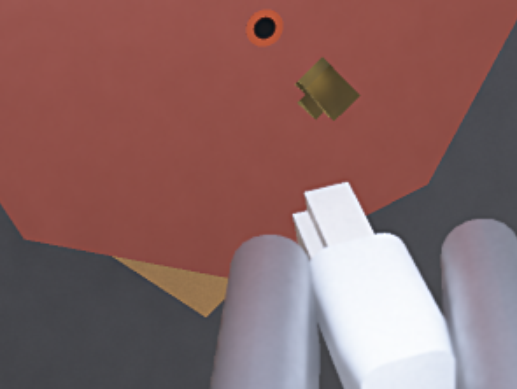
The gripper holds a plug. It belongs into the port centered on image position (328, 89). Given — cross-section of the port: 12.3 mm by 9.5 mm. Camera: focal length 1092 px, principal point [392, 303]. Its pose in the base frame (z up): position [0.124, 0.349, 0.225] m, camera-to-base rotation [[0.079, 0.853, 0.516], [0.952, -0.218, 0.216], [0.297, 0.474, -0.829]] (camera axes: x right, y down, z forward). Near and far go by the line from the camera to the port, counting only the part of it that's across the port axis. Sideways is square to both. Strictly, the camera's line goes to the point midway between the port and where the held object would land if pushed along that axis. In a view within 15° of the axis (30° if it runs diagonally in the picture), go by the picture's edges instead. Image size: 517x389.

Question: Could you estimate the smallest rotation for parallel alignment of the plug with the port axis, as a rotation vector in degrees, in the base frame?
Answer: [-7, 0, 1]
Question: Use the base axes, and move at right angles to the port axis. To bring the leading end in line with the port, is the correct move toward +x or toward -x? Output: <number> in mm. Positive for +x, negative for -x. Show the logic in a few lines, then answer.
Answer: Move to the right ≈ 13.0 mm, along [-0.49, 0.87, -0.03]
Move away from the viewer ≈ 15.4 mm, along [0.86, 0.48, -0.19]
x: 13.0 × -0.49 + 15.4 × 0.86 = 6.9 mm
Final answer: 6.9
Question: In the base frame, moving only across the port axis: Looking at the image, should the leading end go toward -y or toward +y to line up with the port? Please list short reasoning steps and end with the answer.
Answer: Move to the right ≈ 13.0 mm, along [-0.49, 0.87, -0.03]
Move away from the viewer ≈ 15.4 mm, along [0.86, 0.48, -0.19]
y: 13.0 × 0.87 + 15.4 × 0.48 = 18.7 mm
Final answer: +y
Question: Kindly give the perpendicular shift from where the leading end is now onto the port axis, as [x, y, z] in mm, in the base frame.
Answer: [6.8, 18.7, -3.3]
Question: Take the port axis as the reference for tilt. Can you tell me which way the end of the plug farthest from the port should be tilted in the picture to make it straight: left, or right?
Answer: Right
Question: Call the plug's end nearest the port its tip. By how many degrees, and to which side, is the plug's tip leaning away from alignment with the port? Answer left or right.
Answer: 6 degrees, right
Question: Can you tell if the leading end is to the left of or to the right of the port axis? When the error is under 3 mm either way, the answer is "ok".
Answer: Left
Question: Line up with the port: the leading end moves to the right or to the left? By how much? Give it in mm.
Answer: 13.0 mm right
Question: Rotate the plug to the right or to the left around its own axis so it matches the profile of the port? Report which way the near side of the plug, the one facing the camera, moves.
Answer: Left
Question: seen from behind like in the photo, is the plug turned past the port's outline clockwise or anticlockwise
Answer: clockwise
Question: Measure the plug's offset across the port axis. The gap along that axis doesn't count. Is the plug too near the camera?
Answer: Yes
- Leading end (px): [330, 218]
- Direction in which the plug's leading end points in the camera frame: [-0.30, -0.61, 0.74]
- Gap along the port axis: 49.2 mm
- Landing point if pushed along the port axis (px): [229, 77]
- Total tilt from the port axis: 7°
